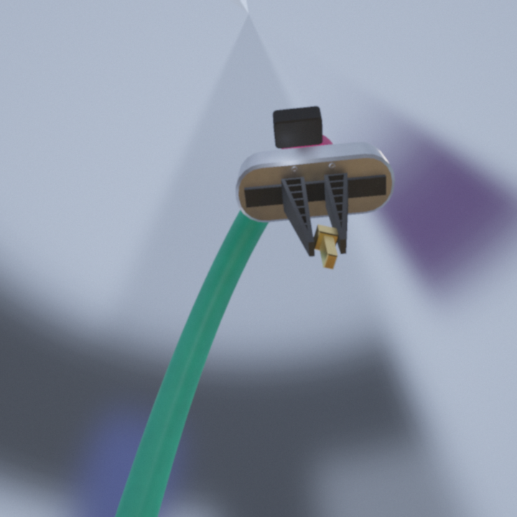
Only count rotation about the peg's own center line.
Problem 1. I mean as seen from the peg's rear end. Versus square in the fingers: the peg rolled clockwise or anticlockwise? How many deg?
19.1 degrees anticlockwise

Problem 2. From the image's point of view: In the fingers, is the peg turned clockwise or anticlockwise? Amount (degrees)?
19.1 degrees clockwise

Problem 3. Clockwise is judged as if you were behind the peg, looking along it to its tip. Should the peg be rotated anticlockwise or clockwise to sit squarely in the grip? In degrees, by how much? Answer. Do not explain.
19.1 degrees clockwise

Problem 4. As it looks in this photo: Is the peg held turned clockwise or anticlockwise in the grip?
clockwise
